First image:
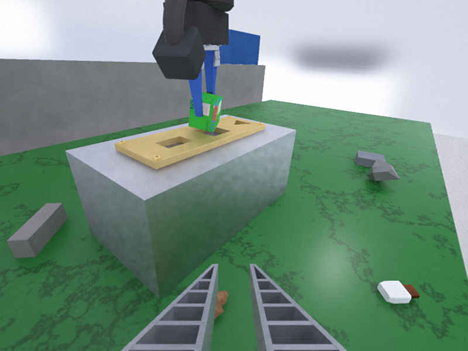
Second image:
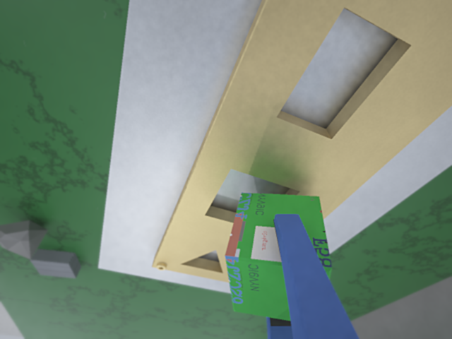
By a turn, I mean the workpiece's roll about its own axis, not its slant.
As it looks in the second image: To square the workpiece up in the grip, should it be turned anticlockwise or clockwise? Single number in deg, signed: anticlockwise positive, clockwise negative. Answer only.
-7
